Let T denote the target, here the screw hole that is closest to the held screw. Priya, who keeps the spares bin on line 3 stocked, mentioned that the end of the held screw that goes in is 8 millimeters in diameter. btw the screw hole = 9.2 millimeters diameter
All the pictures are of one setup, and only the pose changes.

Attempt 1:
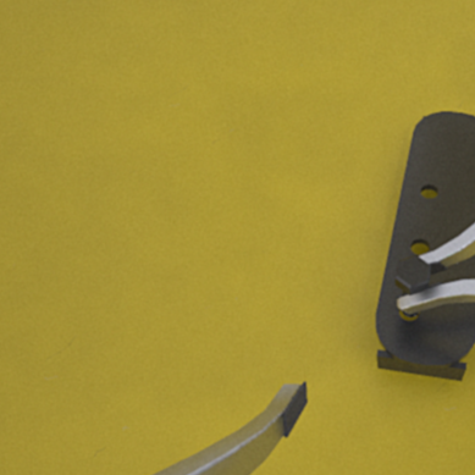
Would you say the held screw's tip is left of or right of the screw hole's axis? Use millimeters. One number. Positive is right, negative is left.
0.4
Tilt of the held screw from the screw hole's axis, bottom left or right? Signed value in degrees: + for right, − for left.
0
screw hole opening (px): (409, 311)

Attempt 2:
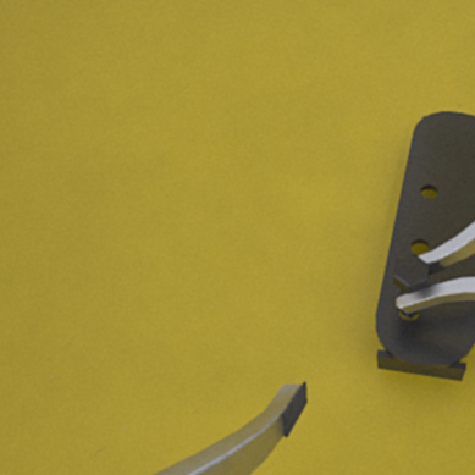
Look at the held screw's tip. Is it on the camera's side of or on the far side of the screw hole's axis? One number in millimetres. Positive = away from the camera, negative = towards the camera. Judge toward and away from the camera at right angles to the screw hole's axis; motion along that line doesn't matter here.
0.2
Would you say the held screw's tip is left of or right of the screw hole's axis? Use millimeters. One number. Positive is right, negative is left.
0.0
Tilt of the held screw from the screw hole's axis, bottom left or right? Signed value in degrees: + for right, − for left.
0
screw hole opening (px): (409, 311)

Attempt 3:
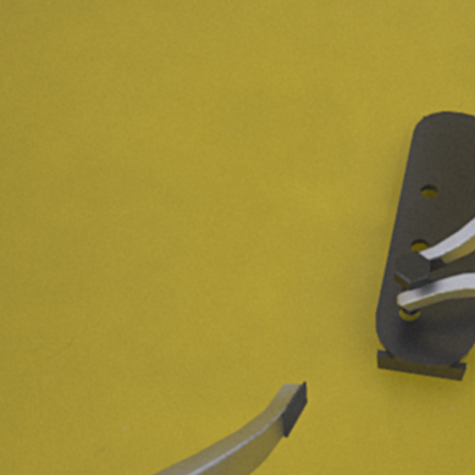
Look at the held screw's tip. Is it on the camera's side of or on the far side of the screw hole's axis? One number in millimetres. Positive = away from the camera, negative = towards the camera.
-0.2
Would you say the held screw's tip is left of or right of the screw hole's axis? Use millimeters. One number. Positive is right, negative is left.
0.4
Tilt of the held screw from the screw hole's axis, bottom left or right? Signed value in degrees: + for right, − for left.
0
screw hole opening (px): (409, 311)

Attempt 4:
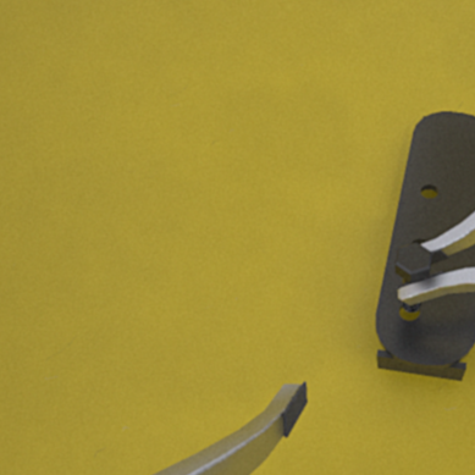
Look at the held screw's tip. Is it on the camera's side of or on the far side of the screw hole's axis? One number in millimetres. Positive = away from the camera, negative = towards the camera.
-1.1
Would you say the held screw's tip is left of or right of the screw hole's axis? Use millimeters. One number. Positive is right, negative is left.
0.7
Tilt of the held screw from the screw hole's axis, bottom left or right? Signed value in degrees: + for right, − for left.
1
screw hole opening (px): (409, 311)

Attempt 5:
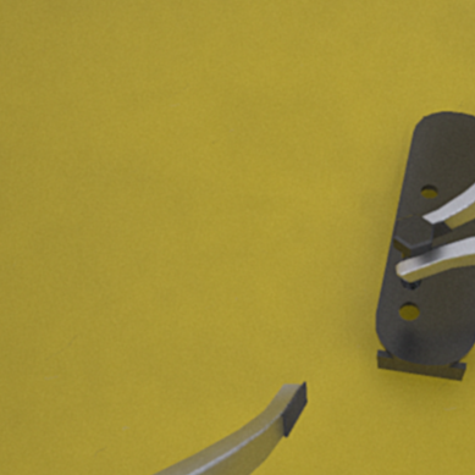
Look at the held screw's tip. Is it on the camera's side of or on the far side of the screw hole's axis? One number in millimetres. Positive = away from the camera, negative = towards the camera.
0.0
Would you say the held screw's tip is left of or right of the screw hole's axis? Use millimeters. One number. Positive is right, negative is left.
0.0
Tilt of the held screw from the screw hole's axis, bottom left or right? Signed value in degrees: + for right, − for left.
0
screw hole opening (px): (409, 311)
